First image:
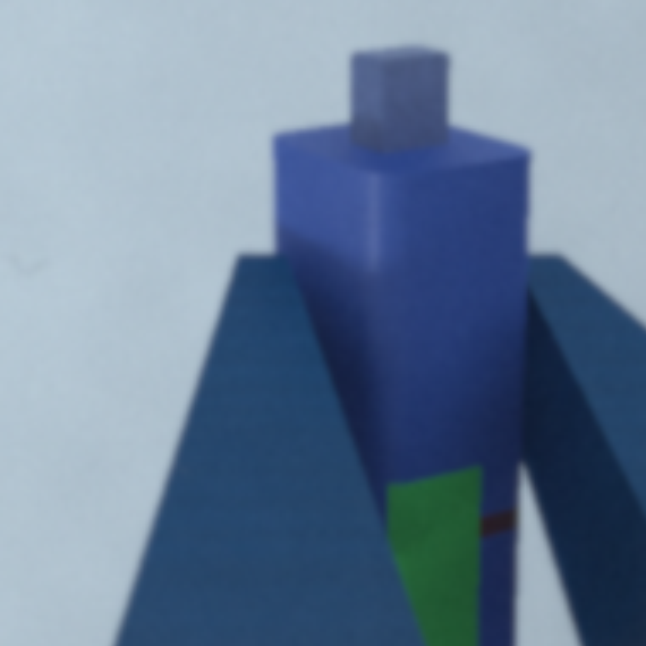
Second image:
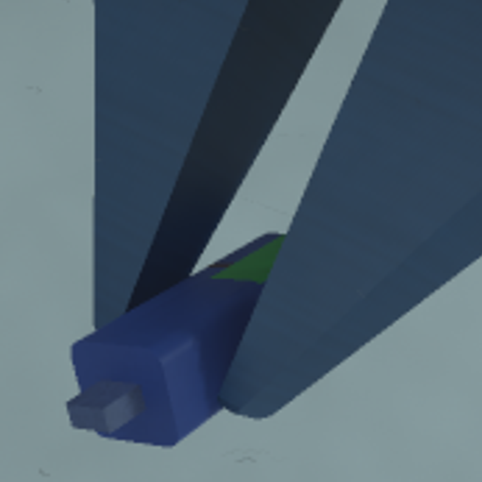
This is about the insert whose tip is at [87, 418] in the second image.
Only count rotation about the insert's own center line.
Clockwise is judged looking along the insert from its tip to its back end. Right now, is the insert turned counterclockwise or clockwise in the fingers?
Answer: Counterclockwise
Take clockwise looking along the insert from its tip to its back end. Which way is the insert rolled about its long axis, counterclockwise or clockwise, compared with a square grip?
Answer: Counterclockwise
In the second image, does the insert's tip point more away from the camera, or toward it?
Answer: Toward
